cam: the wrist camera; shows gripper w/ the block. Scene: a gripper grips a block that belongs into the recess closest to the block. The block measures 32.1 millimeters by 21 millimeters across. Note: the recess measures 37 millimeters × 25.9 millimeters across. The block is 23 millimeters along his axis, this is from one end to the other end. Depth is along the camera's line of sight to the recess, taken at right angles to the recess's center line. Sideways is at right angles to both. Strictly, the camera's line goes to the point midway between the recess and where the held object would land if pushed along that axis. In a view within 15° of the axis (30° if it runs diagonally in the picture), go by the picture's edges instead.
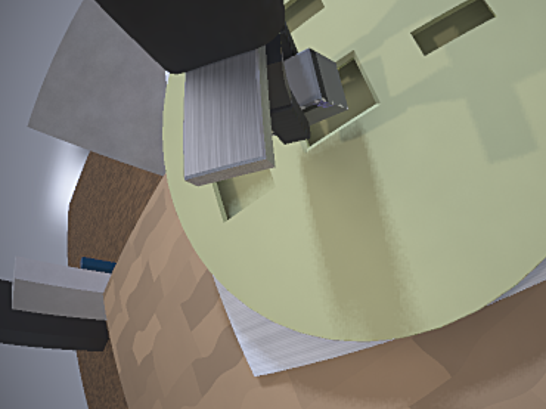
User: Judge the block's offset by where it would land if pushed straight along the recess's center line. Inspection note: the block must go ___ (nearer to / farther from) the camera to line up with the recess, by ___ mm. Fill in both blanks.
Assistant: Nearer to, 2 mm
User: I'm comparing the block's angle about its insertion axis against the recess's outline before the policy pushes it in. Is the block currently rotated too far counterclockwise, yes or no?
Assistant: No.
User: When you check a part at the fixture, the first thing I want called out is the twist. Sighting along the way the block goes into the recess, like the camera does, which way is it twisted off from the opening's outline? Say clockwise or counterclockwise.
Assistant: clockwise
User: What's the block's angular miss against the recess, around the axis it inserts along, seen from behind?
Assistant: 11 degrees clockwise
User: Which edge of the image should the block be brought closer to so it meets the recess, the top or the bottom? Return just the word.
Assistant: top
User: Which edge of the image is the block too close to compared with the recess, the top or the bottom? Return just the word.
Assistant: bottom
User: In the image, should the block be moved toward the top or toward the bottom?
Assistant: Top
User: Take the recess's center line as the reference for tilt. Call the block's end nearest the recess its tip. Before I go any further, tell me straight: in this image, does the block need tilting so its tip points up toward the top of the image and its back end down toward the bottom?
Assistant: No
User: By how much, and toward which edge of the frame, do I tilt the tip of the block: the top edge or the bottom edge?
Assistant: 3° toward the bottom edge
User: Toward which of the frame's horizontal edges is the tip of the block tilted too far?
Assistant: Toward the top edge
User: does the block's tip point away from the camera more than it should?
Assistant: yes
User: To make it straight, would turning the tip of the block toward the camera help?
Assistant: Yes
